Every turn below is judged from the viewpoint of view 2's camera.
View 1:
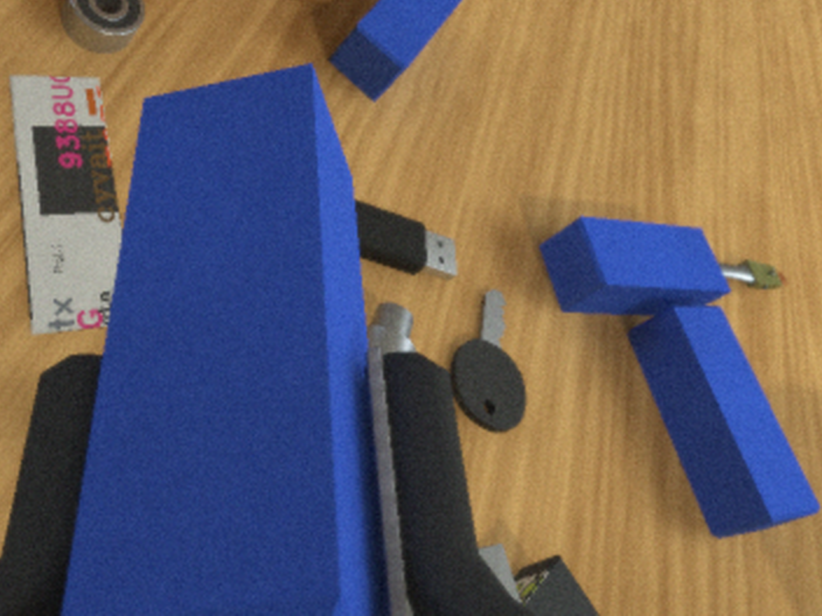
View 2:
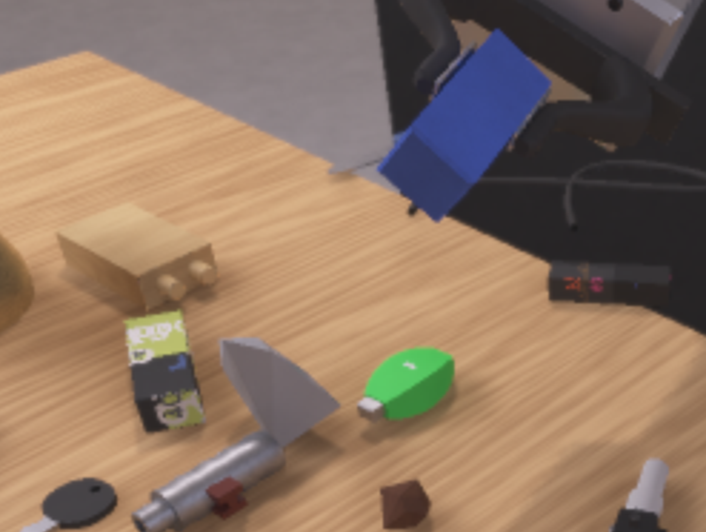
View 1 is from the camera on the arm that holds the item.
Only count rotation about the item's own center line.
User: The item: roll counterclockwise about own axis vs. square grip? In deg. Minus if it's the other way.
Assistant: -15
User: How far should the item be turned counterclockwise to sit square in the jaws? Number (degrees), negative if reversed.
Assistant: 15
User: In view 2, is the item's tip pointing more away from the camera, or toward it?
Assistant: Toward
